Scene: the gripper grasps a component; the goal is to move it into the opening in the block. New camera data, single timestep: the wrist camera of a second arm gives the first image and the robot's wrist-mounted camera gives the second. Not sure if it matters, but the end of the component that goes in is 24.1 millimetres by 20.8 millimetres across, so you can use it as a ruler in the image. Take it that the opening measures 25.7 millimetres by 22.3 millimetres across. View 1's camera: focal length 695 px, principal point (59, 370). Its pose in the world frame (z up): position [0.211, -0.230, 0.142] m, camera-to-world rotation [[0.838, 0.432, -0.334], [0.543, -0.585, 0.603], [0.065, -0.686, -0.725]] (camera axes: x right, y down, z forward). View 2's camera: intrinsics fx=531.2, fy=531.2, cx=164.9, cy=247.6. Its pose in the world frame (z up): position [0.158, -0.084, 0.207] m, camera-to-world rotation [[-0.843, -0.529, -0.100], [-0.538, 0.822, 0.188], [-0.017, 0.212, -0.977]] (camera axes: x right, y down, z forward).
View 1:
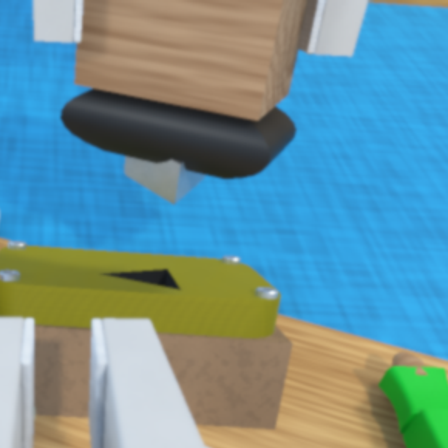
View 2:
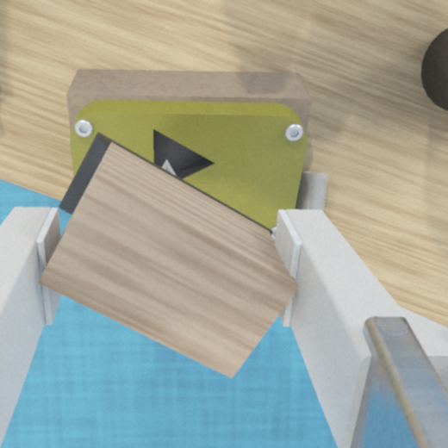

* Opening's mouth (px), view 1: (149, 277)
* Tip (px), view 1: (167, 185)
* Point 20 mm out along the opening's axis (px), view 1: (157, 208)
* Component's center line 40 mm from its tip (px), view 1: (189, 31)
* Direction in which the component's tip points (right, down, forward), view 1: [-0.04, 0.80, 0.60]
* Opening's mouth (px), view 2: (174, 162)
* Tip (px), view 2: (166, 201)
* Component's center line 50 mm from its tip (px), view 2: (168, 263)
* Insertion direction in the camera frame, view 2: [0.02, -0.61, 0.80]
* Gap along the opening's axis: 26.6 mm
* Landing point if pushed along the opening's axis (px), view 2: (168, 161)
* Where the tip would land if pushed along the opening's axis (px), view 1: (156, 277)
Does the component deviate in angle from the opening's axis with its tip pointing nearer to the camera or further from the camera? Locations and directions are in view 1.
Further
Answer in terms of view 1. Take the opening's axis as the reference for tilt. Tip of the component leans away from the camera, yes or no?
Yes
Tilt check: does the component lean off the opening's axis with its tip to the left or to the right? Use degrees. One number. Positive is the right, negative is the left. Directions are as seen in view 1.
-1
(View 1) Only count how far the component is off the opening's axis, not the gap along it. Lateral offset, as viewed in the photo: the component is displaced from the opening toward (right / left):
Right
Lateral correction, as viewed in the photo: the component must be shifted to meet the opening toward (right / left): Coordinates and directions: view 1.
Left
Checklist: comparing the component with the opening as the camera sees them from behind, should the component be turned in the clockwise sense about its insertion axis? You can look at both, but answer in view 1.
No
